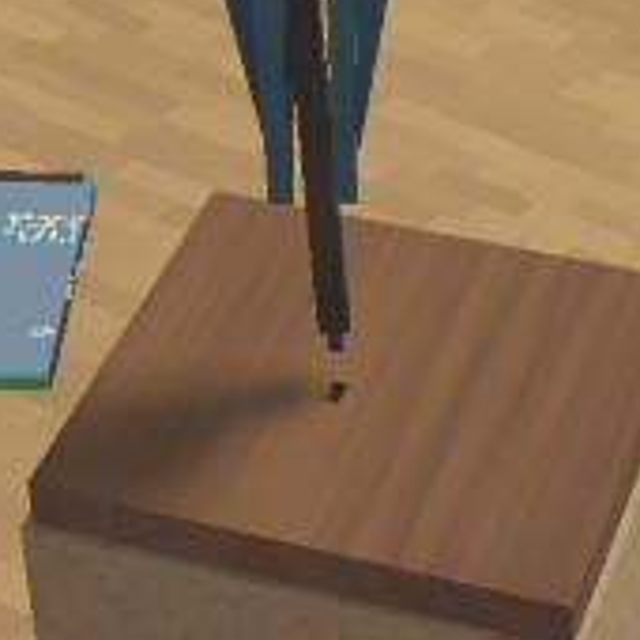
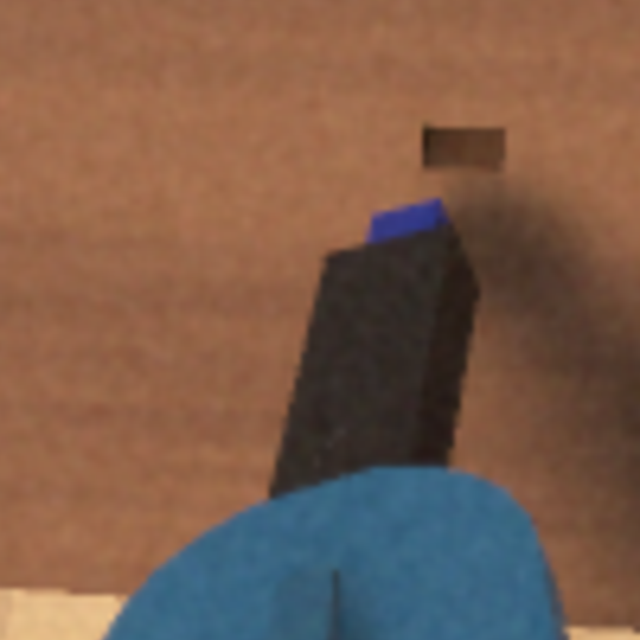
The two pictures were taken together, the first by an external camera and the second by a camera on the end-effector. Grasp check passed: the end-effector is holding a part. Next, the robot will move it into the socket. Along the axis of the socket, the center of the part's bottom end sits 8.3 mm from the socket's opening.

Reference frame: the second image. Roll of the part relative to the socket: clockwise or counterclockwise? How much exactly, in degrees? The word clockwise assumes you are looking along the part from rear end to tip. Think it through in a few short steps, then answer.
Across its tip, its midline runs from (379, 229) to (447, 212)
Matched to the socket, that would run from (377, 219) to (449, 223)
So it's rolled about 20° counterclockwise
=> Counterclockwise, 20 degrees
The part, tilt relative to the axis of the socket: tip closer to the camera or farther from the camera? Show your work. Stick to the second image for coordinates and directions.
Tip at (413, 221)
20 mm back along its center line: (370, 429)
If it were straight, that would be at (373, 418)
The difference has a component of 10.8 px farther from the camera
At about 14.48 px/mm, that's 10.8 / 14.48 = 0.7 mm
Its rear end leans asin(0.7 / 20) = 2° that way, so its tip points closer to the camera
=> Closer
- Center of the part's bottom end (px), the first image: (336, 343)
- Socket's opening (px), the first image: (334, 392)
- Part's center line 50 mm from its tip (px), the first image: (310, 80)
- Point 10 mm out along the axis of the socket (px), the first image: (331, 344)
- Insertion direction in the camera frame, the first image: [0.05, 0.86, 0.52]
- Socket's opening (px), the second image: (463, 149)
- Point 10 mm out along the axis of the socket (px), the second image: (447, 237)
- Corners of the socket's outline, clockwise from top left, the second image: (423, 126), (504, 129), (503, 171), (423, 168)
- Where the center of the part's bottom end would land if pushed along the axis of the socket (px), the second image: (427, 149)
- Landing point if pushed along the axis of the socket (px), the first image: (338, 383)
